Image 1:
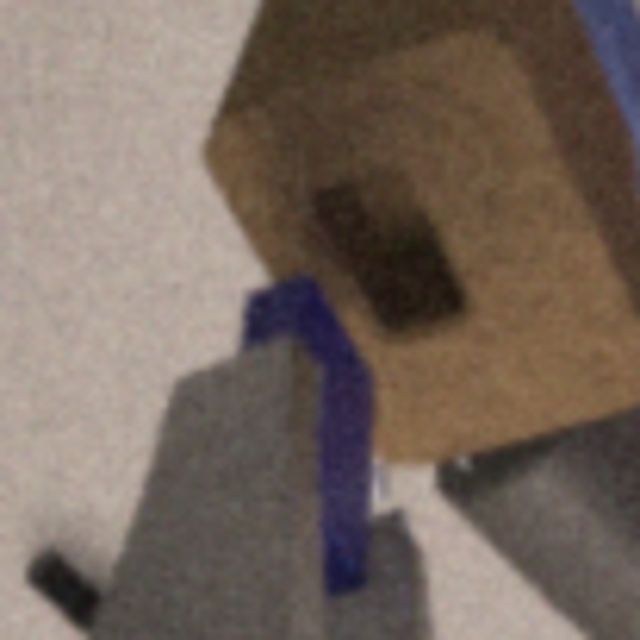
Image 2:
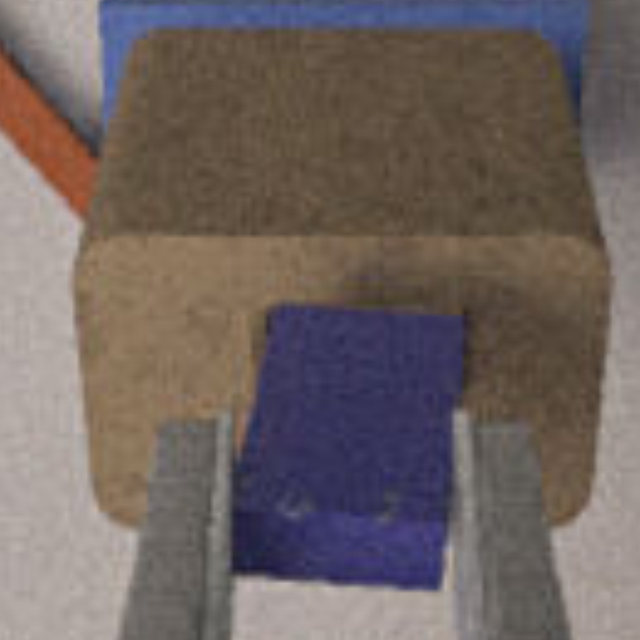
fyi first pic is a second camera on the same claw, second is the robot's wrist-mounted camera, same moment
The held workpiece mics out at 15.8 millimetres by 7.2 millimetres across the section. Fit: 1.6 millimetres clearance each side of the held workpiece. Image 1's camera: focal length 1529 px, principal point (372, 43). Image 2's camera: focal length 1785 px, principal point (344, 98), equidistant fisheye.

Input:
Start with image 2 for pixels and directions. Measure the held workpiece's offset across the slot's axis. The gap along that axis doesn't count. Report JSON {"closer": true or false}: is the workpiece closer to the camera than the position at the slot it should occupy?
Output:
{"closer": true}

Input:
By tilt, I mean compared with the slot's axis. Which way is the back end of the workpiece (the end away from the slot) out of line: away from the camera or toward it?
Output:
Away from the camera

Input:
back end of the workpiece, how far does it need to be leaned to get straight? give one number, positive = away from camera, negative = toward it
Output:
-2°

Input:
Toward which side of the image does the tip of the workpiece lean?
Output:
Right

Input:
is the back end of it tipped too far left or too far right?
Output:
left
